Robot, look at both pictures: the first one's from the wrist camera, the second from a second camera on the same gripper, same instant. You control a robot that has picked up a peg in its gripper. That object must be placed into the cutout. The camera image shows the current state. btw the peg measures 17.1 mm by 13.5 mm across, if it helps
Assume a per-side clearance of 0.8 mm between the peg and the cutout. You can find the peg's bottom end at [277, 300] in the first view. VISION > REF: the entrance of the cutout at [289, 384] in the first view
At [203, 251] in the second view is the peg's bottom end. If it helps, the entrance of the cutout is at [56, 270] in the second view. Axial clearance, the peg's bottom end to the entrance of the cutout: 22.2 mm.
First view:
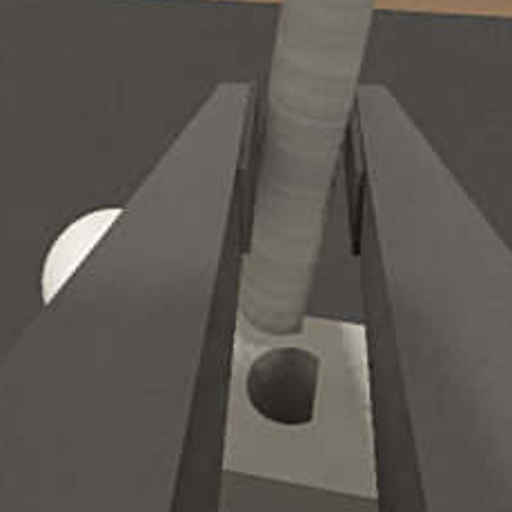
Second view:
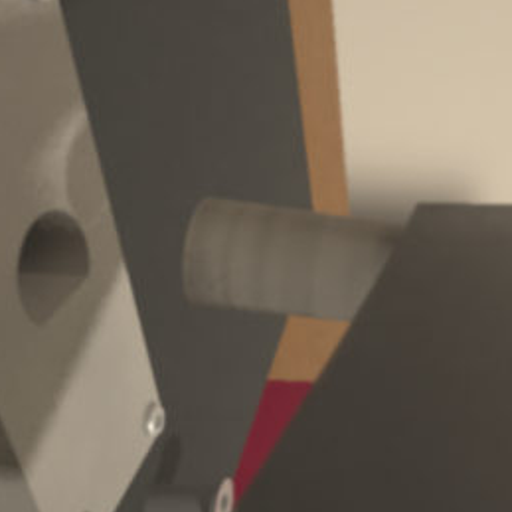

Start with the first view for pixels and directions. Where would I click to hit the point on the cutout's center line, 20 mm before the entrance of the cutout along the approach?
[295, 316]
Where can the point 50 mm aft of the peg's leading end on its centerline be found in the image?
[318, 90]
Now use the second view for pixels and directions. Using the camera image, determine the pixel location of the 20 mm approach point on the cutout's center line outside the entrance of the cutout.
[190, 276]
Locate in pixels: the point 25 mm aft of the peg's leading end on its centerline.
[365, 271]
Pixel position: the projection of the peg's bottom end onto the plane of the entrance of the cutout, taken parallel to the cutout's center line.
[54, 243]
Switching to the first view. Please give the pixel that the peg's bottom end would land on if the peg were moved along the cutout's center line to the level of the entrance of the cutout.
[272, 375]
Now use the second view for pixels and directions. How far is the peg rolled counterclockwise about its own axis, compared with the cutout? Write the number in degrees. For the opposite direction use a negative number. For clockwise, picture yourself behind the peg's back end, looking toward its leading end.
+7
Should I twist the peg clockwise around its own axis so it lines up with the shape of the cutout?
Yes
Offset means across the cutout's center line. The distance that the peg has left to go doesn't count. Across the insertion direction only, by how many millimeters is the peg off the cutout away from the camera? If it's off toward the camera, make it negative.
-1 mm
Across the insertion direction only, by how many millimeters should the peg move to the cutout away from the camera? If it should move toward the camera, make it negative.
+1 mm
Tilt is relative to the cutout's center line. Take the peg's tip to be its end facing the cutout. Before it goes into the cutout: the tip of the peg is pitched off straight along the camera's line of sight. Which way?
Toward the lens
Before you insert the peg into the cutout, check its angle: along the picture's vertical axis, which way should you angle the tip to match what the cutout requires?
Down
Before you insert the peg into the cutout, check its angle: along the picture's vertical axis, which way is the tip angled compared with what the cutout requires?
Up
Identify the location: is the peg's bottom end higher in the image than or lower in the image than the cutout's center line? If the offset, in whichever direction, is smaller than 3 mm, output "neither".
Higher
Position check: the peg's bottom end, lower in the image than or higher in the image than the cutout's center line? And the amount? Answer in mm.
Higher, 4 mm
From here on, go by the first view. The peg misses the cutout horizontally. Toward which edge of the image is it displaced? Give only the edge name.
left
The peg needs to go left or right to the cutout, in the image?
Right
